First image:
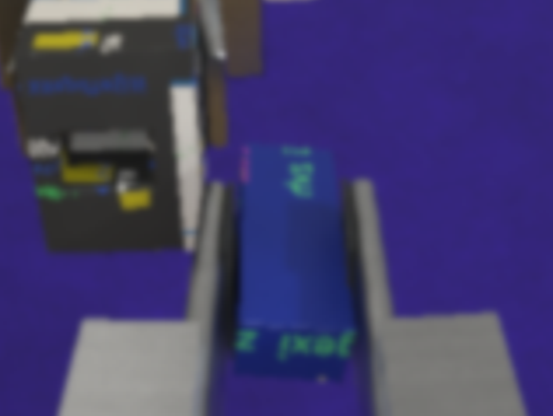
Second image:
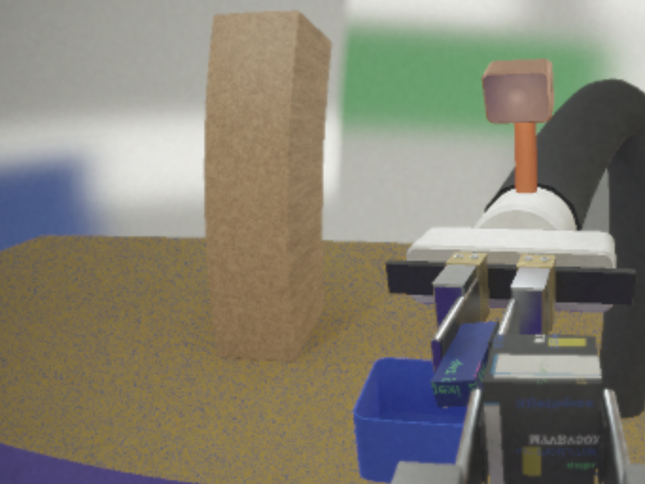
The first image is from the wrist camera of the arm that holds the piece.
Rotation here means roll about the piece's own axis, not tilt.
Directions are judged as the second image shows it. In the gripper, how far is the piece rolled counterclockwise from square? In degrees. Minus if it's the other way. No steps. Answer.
8
